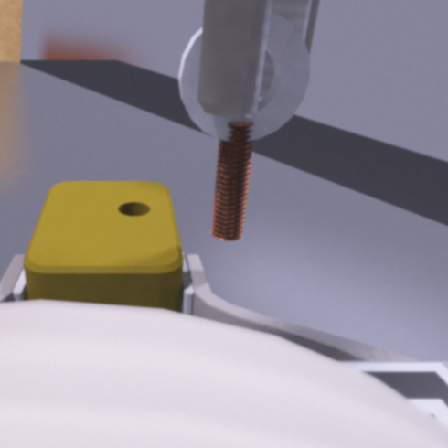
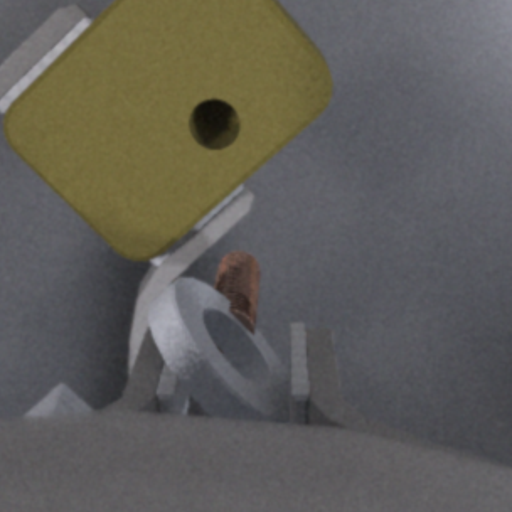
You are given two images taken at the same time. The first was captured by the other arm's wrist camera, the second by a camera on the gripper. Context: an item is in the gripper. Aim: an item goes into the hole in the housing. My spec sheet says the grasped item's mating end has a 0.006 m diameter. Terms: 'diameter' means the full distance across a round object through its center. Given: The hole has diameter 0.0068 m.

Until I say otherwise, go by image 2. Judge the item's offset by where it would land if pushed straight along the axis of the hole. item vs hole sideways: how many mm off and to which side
7.6 mm, right

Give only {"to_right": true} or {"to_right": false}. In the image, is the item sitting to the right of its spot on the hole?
{"to_right": true}

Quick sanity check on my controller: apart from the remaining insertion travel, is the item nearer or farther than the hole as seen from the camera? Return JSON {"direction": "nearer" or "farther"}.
{"direction": "farther"}

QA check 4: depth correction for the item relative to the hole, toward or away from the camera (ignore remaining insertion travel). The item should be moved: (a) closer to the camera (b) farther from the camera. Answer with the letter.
a
